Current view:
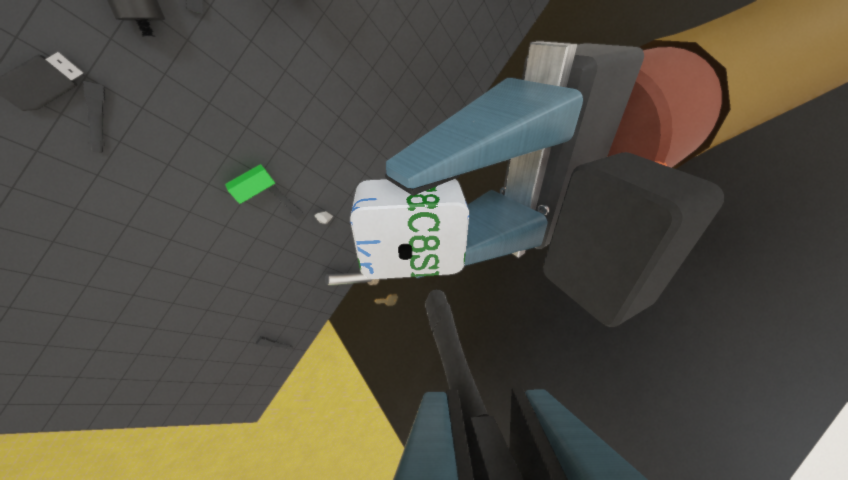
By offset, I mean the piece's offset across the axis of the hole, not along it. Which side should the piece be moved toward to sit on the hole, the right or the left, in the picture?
left
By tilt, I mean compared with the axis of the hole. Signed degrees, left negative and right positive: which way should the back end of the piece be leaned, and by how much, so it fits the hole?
-7.5°
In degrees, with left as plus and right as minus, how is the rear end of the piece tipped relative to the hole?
-7.5°
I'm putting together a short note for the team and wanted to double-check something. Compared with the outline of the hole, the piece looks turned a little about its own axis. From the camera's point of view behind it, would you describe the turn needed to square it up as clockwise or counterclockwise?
Counterclockwise
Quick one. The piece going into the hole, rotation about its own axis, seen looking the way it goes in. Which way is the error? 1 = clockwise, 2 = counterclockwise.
1
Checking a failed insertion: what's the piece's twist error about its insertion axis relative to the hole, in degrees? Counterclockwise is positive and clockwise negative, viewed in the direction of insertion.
-20.6°
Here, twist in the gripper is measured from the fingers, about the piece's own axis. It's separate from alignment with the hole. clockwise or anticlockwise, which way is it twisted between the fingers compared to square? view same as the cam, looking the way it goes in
clockwise
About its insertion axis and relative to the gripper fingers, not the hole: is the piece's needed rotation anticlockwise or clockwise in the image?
anticlockwise
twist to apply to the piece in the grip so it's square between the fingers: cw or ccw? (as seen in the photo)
ccw
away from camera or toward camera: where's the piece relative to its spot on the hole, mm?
toward camera, 2.7 mm
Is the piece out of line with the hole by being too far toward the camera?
Yes
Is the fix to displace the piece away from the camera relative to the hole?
Yes
